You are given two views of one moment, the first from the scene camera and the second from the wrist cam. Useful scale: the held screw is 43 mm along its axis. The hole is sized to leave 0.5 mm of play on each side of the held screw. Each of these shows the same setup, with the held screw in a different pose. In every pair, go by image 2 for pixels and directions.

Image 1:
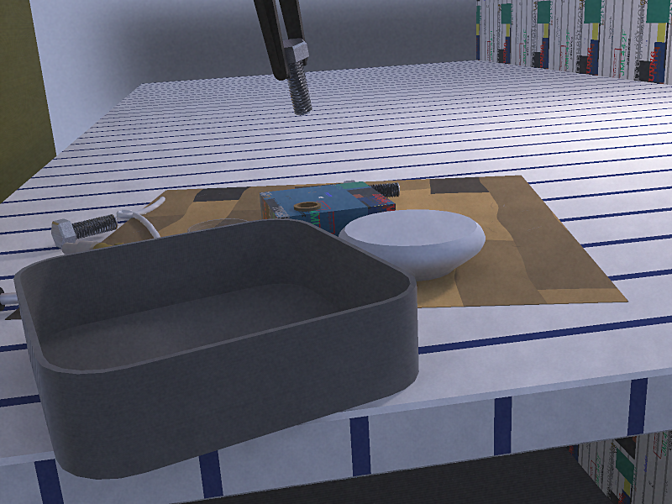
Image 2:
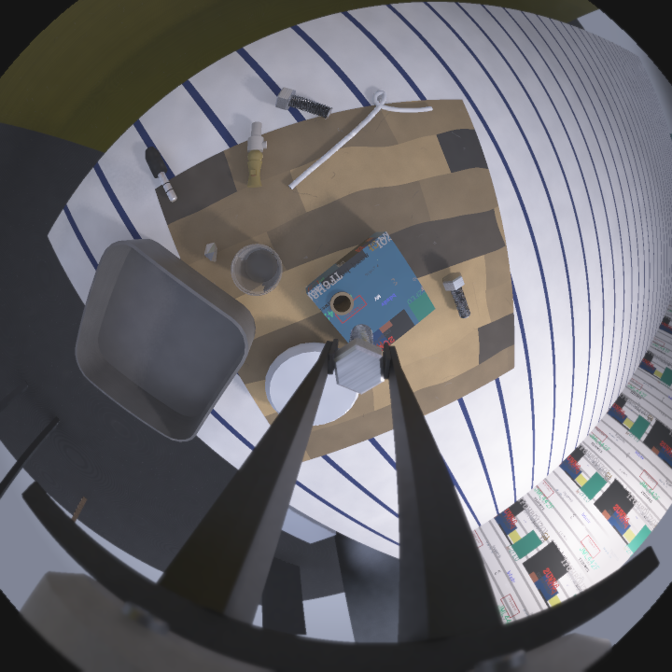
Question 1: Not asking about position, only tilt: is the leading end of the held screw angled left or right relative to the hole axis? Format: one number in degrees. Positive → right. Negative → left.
15

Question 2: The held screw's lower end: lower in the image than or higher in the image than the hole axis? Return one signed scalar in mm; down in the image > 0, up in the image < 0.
1.7

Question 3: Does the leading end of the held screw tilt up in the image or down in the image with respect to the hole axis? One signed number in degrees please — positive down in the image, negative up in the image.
1

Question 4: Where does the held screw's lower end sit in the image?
x=361, y=334

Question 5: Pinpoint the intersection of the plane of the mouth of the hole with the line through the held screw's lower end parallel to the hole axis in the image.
x=342, y=306

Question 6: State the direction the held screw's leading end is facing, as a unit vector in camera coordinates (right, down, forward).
[0.13, -0.33, 0.93]

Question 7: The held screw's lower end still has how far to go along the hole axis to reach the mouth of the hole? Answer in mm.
59.3 mm

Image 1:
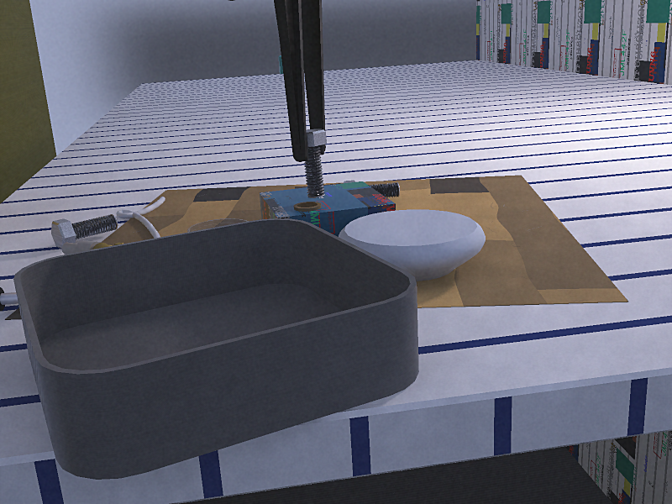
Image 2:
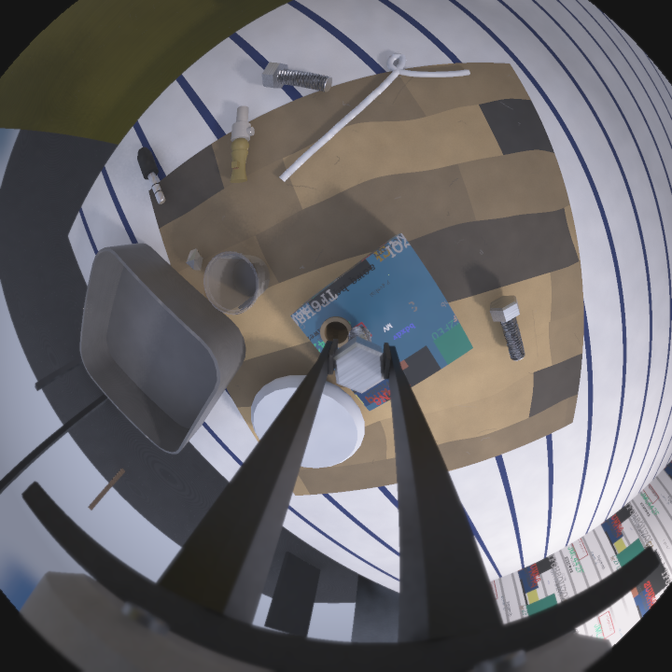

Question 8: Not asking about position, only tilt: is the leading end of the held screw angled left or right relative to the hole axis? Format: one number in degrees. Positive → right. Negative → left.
-1

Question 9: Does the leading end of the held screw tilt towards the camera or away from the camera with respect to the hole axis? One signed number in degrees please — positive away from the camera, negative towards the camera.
3

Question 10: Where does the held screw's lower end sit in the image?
x=359, y=336

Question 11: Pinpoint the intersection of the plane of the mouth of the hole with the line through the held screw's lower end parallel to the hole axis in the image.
x=359, y=334

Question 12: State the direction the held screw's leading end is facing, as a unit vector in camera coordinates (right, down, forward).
[0.10, -0.29, 0.95]

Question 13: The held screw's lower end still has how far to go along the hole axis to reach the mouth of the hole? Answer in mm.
2.5 mm
